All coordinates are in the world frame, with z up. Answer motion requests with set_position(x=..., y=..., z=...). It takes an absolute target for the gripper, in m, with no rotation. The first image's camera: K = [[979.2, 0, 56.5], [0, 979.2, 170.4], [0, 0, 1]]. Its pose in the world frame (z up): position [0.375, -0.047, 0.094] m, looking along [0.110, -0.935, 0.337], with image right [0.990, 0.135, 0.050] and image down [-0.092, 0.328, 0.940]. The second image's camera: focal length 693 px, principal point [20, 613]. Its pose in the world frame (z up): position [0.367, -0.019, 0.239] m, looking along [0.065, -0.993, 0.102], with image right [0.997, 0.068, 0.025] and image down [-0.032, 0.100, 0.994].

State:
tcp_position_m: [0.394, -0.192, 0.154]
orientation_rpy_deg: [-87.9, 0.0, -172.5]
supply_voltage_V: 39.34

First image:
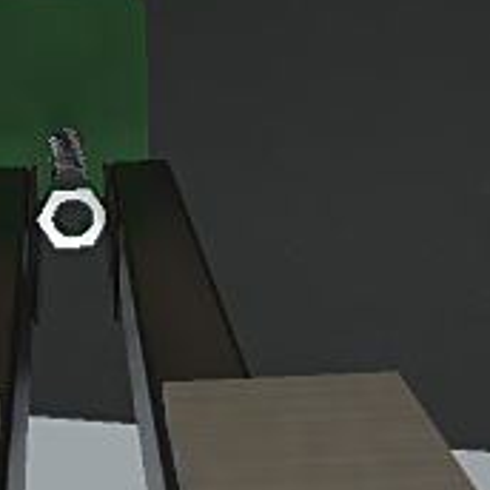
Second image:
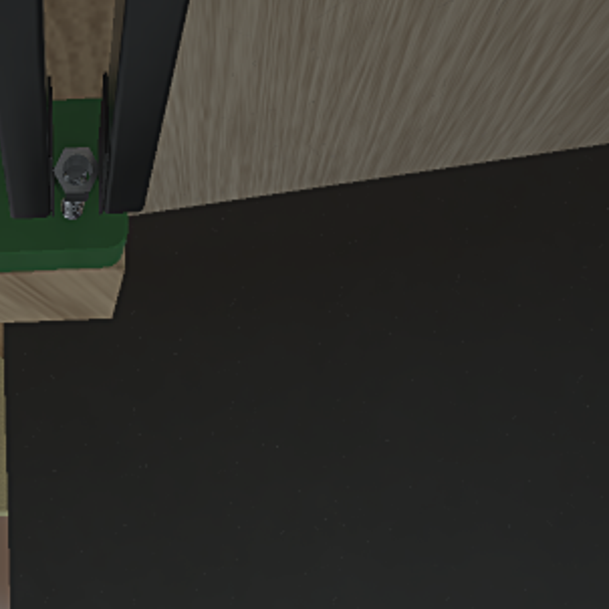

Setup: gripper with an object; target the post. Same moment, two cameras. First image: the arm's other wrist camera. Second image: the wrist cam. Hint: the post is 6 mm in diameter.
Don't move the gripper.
set_position(x=0.394, y=-0.192, z=0.154)
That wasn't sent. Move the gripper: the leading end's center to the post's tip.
set_position(x=0.394, y=-0.193, z=0.151)
